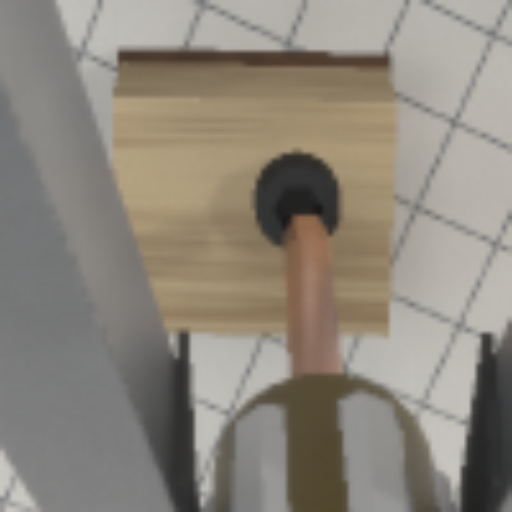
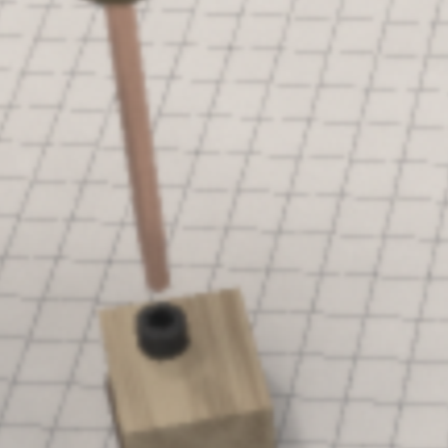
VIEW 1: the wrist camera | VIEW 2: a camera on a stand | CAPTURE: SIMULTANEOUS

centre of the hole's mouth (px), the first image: (298, 209)
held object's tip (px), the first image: (306, 235)
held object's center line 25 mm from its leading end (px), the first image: (310, 296)
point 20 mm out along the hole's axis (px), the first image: (301, 255)
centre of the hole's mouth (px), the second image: (160, 319)
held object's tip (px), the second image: (158, 284)
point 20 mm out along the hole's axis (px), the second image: (150, 250)
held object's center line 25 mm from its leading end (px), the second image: (145, 195)
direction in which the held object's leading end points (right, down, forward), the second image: [-0.09, 0.62, 0.78]
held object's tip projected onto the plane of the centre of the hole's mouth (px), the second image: (162, 315)
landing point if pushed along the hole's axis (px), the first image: (304, 214)

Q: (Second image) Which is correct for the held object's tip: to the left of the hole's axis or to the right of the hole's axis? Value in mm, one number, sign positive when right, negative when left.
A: 0.5

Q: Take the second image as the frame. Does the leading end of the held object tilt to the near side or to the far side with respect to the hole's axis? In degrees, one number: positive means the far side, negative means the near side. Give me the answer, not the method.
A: 0

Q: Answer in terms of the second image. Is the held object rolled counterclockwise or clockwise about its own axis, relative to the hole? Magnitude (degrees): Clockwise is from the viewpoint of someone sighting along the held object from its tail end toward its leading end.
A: 1 degree counterclockwise
